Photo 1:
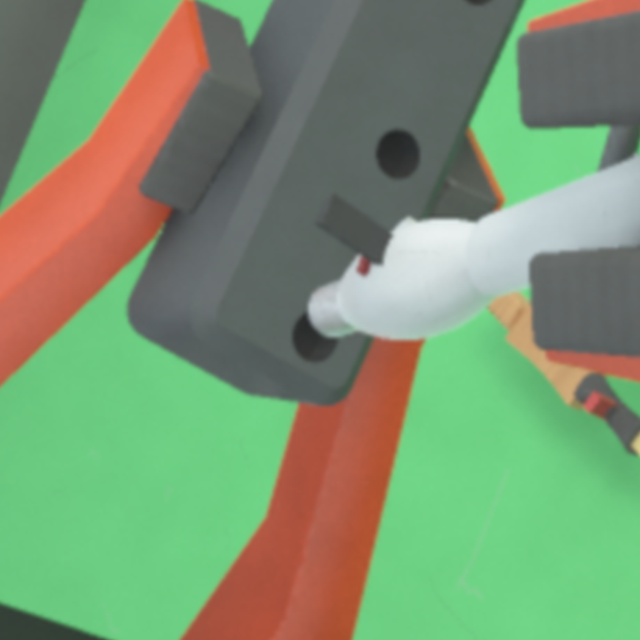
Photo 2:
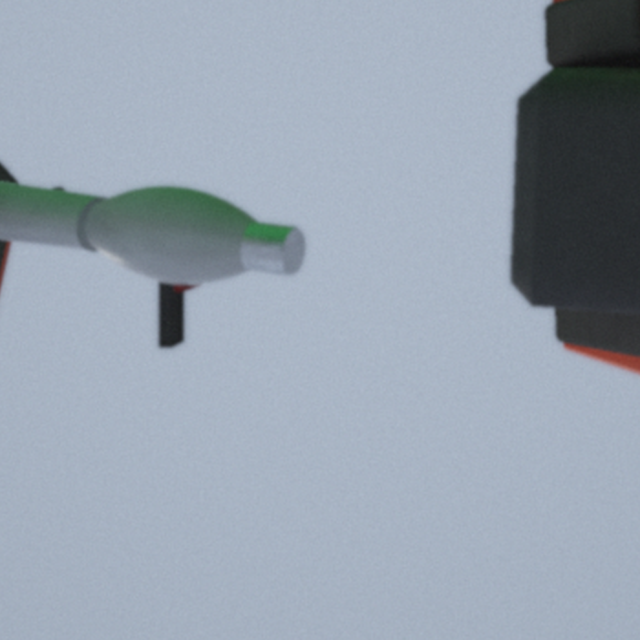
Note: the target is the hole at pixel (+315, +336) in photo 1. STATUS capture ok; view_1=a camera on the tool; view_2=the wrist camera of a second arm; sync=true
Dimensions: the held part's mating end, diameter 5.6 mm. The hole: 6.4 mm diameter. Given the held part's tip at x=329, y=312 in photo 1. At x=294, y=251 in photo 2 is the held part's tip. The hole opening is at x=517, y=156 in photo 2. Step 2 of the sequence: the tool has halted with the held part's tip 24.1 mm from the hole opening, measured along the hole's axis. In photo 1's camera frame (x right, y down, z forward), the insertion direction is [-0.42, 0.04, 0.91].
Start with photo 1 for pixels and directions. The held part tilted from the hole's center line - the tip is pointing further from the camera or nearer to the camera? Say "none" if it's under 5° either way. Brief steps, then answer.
Tip at x=329, y=312
30 mm back along its center line: x=512, y=249
If it were straight, that would be at x=481, y=320
The difference has a component of 33.2 px further from the camera
At about 8.94 px/mm, that's 33.2 / 8.94 = 3.7 mm
Its tail end leans asin(3.7 / 30) = 7° that way, so its tip points nearer to the camera
Final answer: Nearer
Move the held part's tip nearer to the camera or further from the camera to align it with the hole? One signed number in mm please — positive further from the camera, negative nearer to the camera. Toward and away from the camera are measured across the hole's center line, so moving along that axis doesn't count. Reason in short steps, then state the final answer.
Photo 1: tip at x=329, y=312, hole at x=315, y=336
Photo 2: tip at x=294, y=251, hole at x=517, y=156
Let g be the gap along the axis, d the offset away from photo 1's camera, and s the offset downward in photo 1
s ≈ -2.9 mm
In photo 1 it looks 1.3 mm out along the axis: 0.47 g + 0.88 d + 0.01 s = 1.3
In photo 2 it looks 24.1 mm out along the axis: 1.0 g - 0.02 d + 0.06 s = 24.1
Solving: g = 24.0 mm, d = -11.3 mm
Final answer: 11.3
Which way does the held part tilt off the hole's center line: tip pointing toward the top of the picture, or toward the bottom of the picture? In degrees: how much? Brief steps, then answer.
Tip at x=329, y=312
30 mm back along its center line: x=512, y=249
If it were straight, that would be at x=481, y=320
The difference has a component of 73.4 px toward the top of the picture
At about 10.58 px/mm, that's 73.4 / 10.58 = 6.9 mm
Its tail end leans asin(6.9 / 30) = 13° that way, so its tip points toward the bottom of the picture
Final answer: 13° down
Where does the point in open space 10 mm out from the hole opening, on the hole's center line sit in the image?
x=355, y=339
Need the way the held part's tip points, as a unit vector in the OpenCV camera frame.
[-0.53, 0.25, 0.81]
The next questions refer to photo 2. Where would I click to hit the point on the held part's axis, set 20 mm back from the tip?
x=147, y=231
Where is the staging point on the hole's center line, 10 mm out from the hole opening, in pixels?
x=425, y=152
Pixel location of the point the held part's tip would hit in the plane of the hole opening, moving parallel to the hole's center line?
x=511, y=264
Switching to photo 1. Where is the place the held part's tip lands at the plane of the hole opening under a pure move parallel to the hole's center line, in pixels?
x=233, y=307
